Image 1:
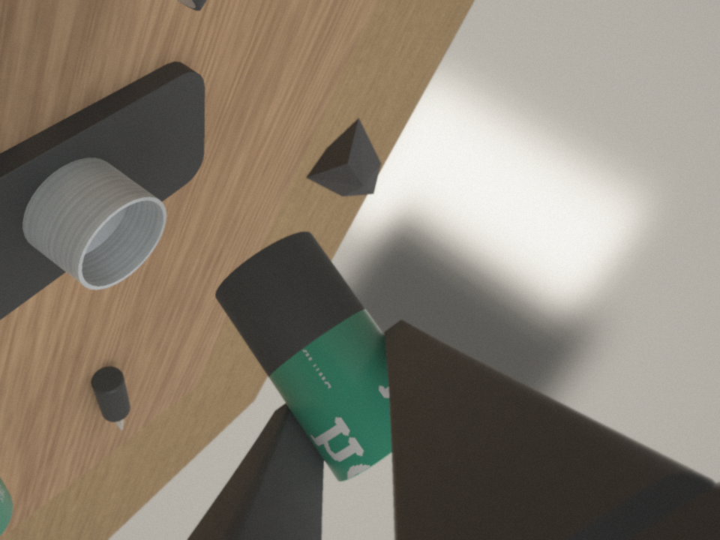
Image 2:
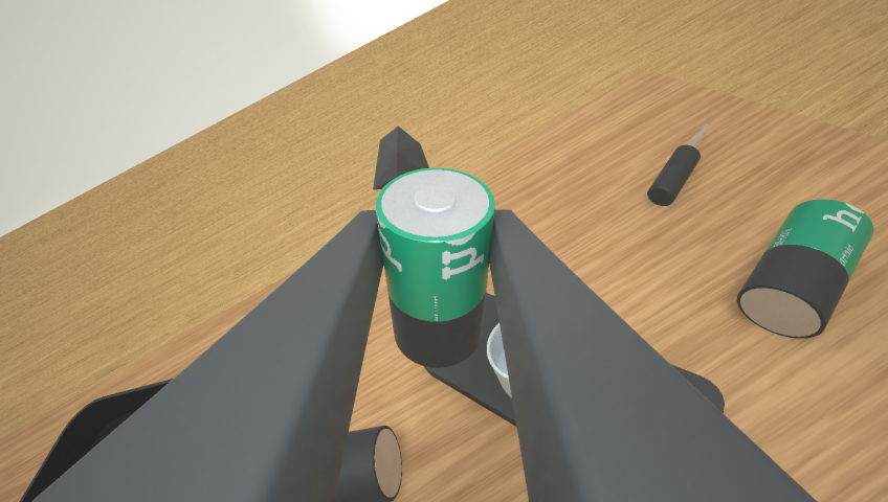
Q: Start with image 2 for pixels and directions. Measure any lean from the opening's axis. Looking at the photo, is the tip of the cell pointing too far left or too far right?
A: It's pointing too far left.
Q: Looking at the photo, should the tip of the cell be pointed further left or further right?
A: It should be pointed further right.
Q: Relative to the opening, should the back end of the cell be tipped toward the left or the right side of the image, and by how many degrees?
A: Toward the left side, 18 degrees
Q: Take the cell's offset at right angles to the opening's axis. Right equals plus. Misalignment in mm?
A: -30.3 mm
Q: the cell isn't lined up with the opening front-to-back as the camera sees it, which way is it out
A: forward, toward the camera
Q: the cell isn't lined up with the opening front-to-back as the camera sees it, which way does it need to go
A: back, away from the camera
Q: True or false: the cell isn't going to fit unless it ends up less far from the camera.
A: False
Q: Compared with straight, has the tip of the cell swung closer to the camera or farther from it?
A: farther
